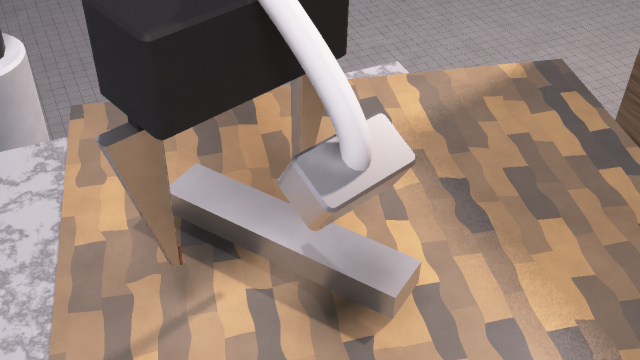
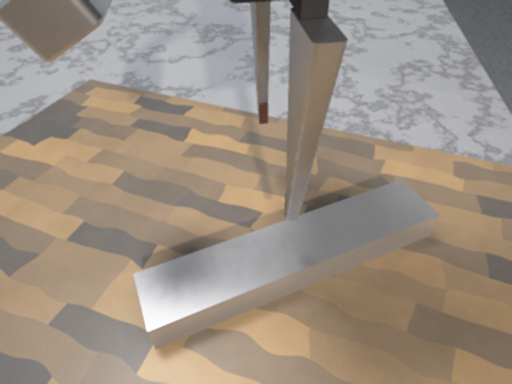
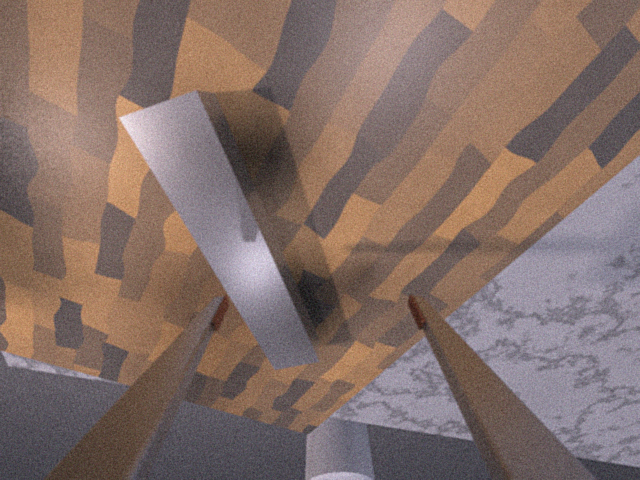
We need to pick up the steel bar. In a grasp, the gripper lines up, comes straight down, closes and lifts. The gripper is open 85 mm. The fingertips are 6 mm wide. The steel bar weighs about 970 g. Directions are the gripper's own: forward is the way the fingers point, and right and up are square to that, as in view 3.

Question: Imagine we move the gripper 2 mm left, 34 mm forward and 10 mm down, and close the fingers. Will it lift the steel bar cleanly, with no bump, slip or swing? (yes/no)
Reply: no

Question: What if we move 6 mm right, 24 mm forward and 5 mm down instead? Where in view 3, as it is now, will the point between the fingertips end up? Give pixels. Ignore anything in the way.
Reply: (328, 277)

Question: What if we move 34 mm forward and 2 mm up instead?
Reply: (318, 257)

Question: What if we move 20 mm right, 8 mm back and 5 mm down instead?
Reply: (361, 319)

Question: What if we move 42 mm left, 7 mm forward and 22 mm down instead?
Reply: (240, 321)

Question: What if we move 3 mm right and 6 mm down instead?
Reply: (324, 309)

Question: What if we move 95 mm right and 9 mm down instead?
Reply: (511, 312)

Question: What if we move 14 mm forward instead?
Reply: (318, 280)
